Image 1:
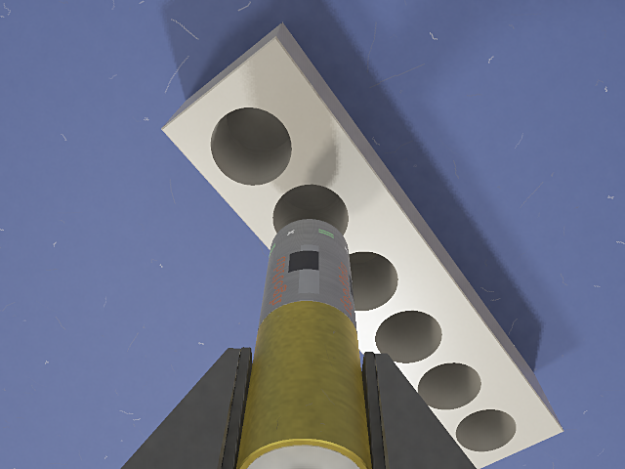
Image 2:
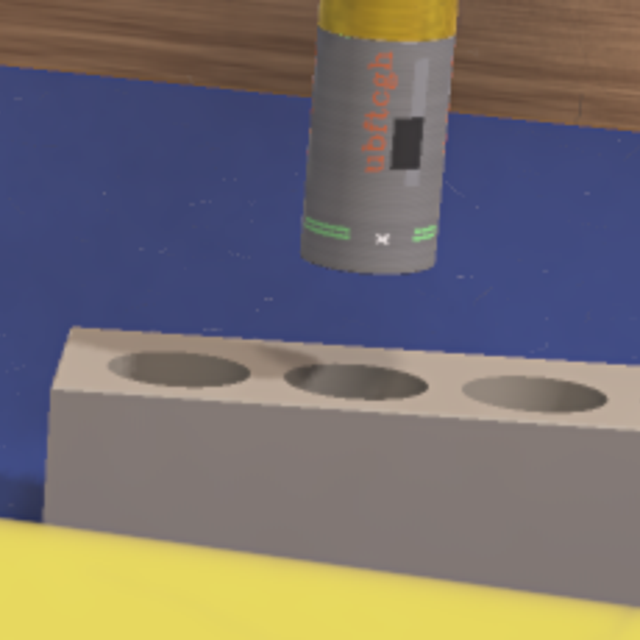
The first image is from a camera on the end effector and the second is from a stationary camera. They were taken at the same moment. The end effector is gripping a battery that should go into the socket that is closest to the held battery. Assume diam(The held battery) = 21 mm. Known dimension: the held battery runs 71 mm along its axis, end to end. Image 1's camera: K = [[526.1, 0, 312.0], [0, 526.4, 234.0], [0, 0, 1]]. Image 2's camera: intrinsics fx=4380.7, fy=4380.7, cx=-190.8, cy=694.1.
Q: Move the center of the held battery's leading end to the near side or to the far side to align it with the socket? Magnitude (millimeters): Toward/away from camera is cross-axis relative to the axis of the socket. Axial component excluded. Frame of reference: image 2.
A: 0 mm
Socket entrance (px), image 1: (310, 219)
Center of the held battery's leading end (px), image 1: (309, 253)
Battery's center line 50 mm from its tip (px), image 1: (306, 391)
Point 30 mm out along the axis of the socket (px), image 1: (309, 272)
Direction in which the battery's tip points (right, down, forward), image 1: [0.01, -0.48, 0.88]
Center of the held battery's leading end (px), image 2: (367, 260)
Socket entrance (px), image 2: (356, 381)
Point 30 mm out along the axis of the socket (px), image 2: (371, 194)
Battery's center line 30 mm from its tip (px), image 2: (383, 69)
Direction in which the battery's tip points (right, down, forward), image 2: [-0.04, 0.95, 0.32]
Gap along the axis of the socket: 20 mm
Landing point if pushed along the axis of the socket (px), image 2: (357, 382)
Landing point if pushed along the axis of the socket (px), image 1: (309, 220)
